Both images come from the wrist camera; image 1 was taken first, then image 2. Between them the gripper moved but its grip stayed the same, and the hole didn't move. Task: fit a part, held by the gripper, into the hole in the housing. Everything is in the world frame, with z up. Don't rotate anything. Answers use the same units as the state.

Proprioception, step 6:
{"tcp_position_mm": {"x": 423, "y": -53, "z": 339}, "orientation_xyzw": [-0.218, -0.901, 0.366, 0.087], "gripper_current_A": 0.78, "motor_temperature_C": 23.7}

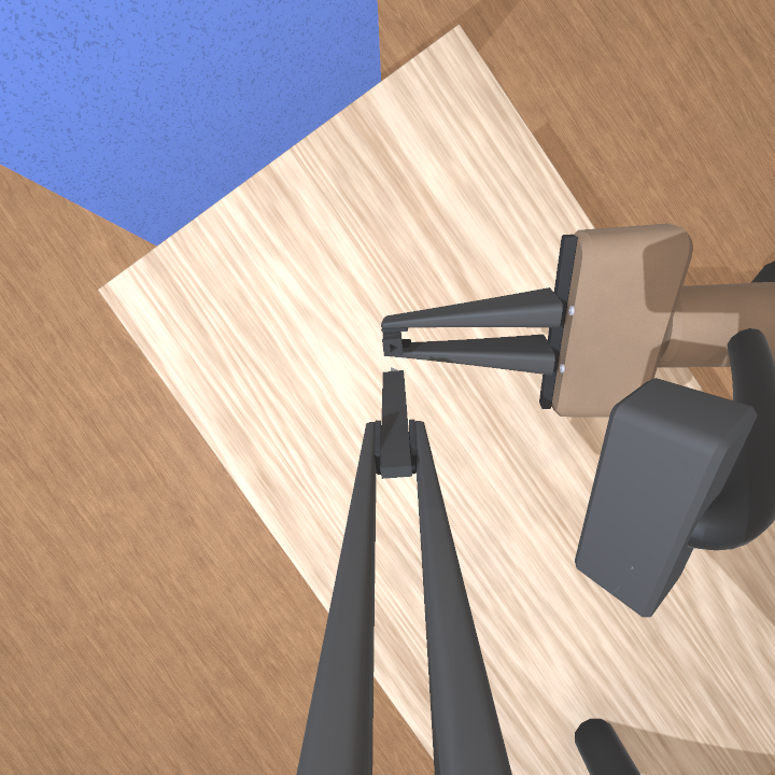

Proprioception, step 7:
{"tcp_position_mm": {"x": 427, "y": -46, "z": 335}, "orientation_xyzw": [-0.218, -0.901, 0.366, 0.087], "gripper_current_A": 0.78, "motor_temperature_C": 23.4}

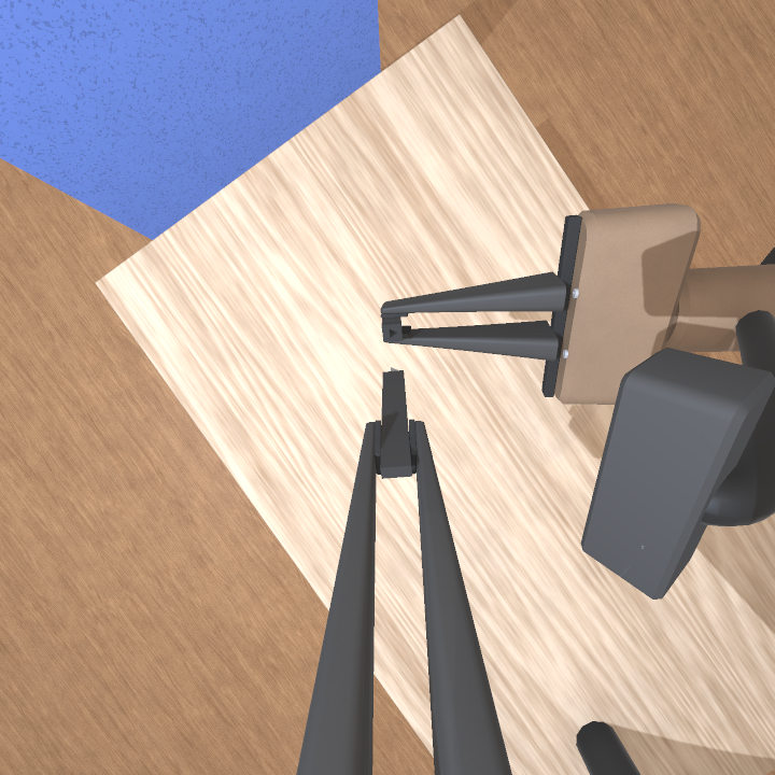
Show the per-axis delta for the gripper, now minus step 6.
{"x": 4, "y": 7, "z": -4}
